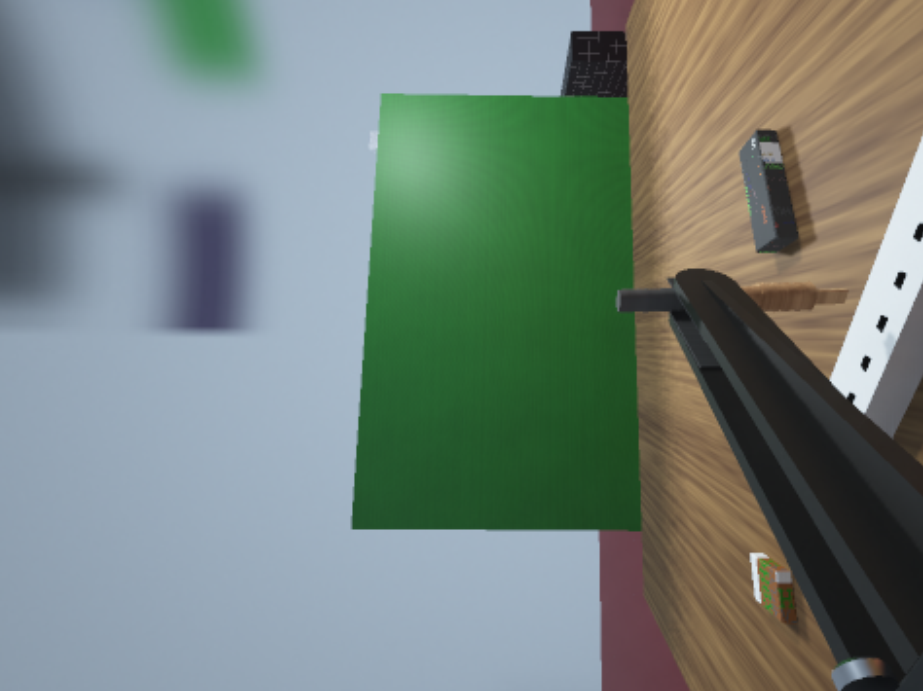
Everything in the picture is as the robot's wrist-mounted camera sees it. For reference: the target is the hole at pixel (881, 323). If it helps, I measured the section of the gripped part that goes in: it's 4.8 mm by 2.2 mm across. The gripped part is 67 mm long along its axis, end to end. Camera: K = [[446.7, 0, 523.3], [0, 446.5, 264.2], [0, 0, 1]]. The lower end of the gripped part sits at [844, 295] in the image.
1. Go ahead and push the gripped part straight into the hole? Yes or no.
No. Tilt the gripped part's rear end 2° toward the top of the picture, pivoting on its tip. Move the gripped part 8.2 mm toward the bottom of the picture. Then slide it straight in.
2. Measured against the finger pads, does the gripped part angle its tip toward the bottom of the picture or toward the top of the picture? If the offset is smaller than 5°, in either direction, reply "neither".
neither
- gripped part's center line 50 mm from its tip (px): [676, 299]
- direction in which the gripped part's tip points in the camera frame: [1.00, -0.02, 0.00]
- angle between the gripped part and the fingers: 89°
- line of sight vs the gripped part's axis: 55°
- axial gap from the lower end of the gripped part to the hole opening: 11.1 mm
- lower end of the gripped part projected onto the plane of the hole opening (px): [881, 295]
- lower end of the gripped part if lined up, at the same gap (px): [844, 322]
